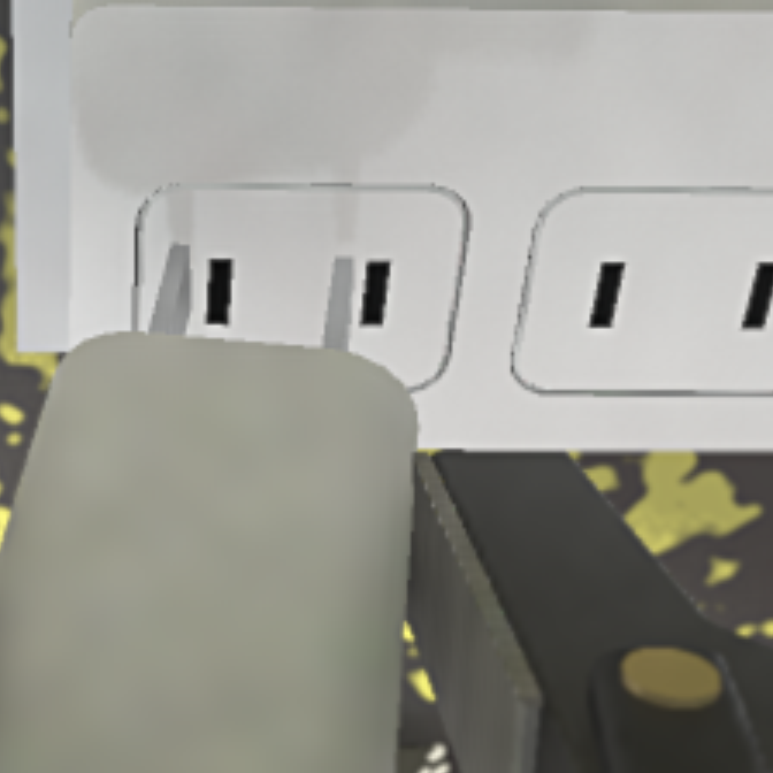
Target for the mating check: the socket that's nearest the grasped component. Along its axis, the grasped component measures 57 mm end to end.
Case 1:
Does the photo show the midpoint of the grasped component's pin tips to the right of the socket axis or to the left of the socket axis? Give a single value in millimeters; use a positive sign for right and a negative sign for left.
-2.6
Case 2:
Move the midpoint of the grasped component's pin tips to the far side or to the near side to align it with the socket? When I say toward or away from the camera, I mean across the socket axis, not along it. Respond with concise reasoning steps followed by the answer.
Tip at (262, 279), socket at (297, 293)
Gap along the axis ≈ 3.5 mm
Pushed straight in, it lands at (258, 253)
Its miss has a component of 44.8 px to the near side
Scale that way ≈ 9.93 px/mm
Offset = 44.8 / 9.93 = 4.5 mm
=> far side
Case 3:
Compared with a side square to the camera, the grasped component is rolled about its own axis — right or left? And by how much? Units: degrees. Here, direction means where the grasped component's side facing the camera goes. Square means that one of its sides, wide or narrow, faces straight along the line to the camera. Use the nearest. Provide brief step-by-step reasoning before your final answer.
Across its tip, its midline runs from (172, 272) to (353, 287)
Square to the camera, that would run from (173, 262) to (351, 297)
So it's rolled about 8° left
=> left, 8°
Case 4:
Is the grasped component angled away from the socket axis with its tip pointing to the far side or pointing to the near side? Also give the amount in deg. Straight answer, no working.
0°
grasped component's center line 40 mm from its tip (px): (184, 686)
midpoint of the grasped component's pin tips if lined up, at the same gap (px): (301, 319)
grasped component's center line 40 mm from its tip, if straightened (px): (315, 680)
